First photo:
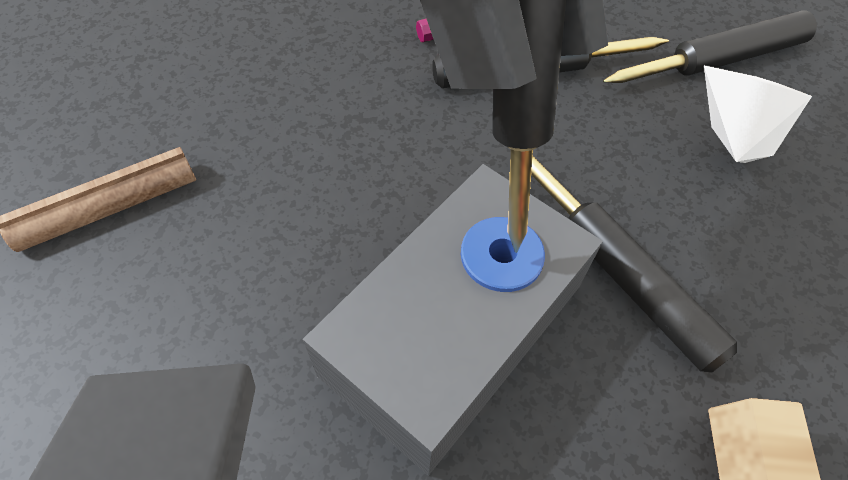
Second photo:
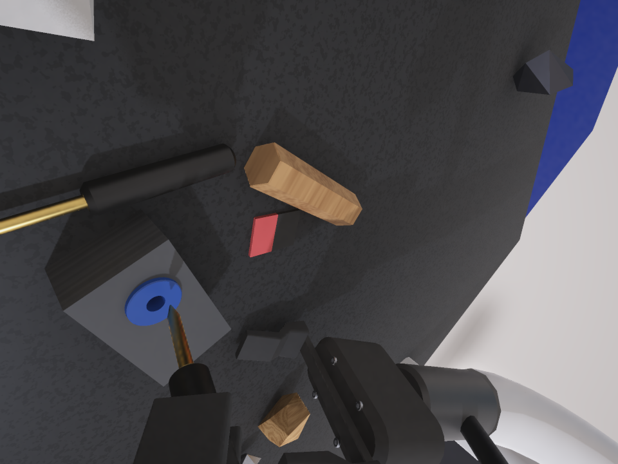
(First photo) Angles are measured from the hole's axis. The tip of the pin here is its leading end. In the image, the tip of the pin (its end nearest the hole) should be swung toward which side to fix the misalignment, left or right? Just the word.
left
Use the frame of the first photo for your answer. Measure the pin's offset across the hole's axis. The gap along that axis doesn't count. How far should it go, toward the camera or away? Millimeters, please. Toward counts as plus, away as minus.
-2.1 mm
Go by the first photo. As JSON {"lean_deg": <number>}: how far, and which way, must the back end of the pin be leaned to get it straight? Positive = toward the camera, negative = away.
{"lean_deg": 12}
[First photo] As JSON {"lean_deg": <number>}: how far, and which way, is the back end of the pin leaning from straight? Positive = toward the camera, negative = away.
{"lean_deg": -12}
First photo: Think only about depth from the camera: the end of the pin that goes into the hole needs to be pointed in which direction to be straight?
Away from the camera
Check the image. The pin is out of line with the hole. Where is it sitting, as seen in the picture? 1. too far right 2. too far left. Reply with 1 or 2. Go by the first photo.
1
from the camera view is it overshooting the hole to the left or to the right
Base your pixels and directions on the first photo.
to the right
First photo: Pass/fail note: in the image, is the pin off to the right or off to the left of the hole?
Off to the right
